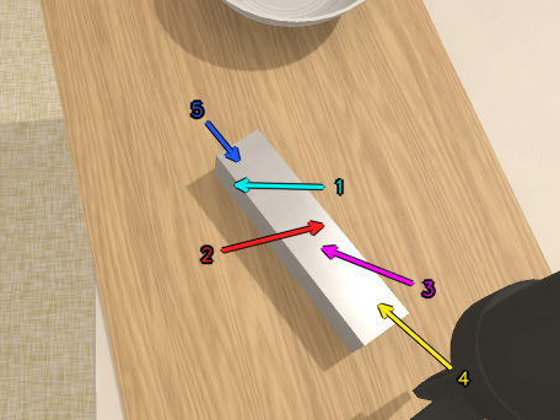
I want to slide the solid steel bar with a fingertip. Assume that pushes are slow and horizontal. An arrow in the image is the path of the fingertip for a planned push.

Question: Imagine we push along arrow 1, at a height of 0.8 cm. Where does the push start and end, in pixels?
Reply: From (321, 187) to (236, 185)

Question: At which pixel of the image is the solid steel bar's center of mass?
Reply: (303, 237)

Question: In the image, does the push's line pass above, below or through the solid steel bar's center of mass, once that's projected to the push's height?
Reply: Above it

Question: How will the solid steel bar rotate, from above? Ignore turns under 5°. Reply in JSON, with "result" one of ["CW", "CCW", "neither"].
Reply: {"result": "CCW"}
